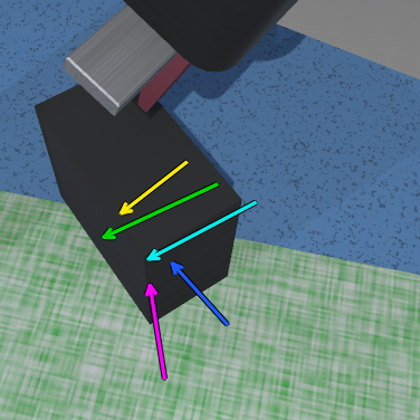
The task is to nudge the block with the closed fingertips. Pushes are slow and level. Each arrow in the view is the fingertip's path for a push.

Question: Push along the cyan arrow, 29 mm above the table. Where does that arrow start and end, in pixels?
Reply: From (255, 202) to (149, 258)

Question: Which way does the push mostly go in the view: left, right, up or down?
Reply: left

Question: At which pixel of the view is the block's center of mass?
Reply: (137, 197)

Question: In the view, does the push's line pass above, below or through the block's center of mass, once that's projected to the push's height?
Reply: Below it

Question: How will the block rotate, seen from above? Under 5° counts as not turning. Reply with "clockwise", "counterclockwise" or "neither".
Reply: clockwise
